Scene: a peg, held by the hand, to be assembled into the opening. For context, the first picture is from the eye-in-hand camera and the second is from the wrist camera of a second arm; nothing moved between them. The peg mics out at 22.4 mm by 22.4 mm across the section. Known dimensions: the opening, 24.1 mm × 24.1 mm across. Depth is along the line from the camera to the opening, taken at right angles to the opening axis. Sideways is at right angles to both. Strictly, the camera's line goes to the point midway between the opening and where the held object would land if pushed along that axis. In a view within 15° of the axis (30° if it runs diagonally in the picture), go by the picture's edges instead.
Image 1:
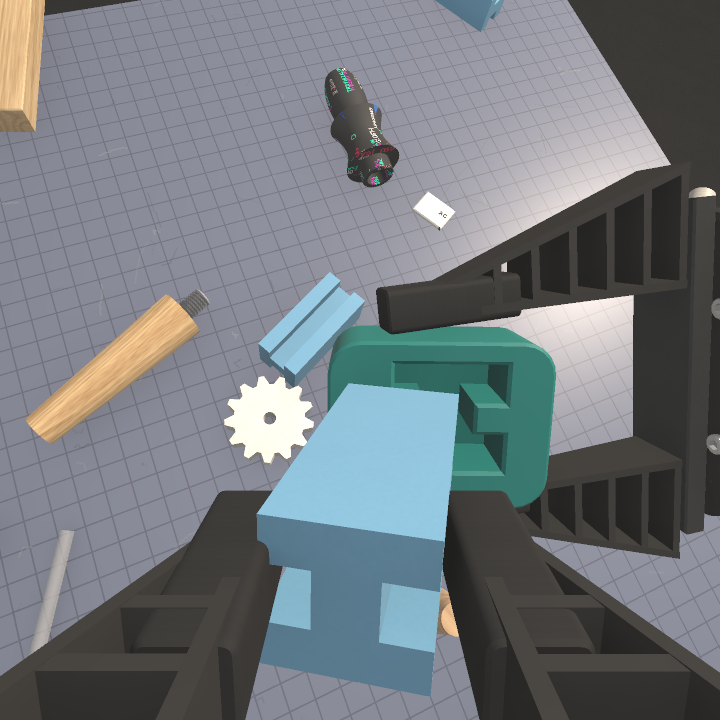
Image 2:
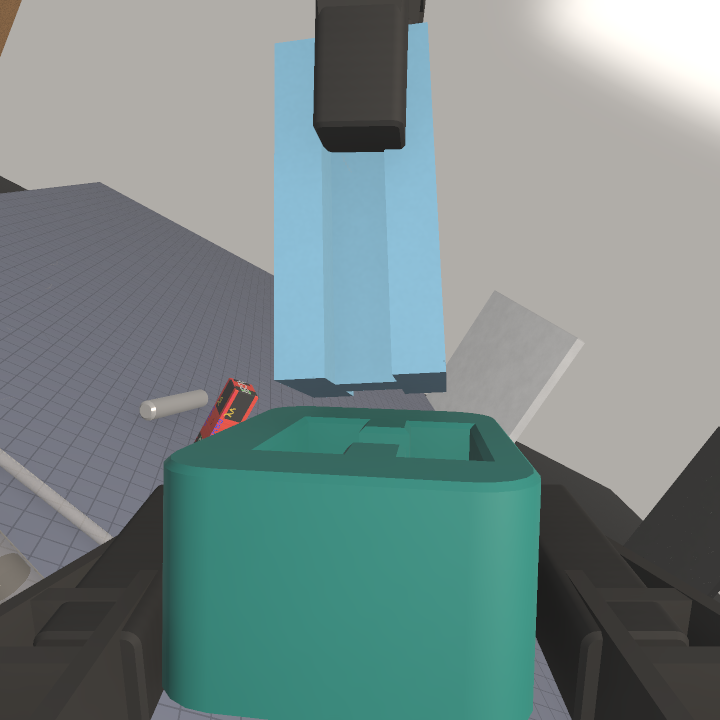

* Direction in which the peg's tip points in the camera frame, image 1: [0.20, -0.28, 0.94]
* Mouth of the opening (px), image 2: (380, 434)
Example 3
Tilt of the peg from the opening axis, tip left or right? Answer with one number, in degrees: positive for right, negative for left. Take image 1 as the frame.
13
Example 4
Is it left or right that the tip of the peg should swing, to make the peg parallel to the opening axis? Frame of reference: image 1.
Left
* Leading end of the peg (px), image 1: (399, 439)
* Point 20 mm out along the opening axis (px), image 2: (384, 277)
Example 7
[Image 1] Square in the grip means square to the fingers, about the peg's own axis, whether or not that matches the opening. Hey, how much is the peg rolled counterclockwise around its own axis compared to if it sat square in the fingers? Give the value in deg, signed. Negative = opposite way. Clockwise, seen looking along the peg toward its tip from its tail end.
-2
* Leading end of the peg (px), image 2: (369, 386)
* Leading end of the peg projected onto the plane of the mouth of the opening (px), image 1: (397, 431)
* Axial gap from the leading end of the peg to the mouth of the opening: 5.1 mm
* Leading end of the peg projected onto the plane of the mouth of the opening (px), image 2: (369, 420)
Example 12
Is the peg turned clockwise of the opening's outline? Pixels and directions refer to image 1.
Yes.
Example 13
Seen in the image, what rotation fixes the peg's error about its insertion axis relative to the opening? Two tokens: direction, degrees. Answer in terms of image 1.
anticlockwise 2
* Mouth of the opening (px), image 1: (449, 419)
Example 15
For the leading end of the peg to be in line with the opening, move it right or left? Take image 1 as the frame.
Right
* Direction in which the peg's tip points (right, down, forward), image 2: [0.03, 0.98, -0.17]
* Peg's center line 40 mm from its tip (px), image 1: (361, 557)
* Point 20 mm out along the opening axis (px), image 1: (468, 454)
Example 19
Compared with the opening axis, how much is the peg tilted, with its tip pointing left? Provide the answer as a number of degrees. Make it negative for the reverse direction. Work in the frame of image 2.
-3
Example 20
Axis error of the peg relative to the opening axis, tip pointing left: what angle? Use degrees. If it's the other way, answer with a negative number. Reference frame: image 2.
-3
